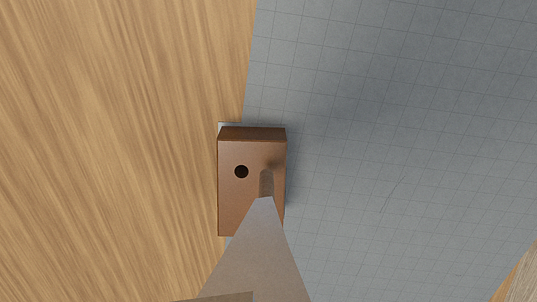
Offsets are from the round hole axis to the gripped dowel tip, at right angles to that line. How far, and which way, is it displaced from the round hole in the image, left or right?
14.4 mm right
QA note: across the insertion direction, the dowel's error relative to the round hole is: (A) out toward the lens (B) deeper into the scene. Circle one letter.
A
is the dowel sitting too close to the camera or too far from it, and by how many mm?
too close to the camera, 3.8 mm
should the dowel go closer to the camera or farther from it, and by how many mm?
farther from the camera, 3.8 mm
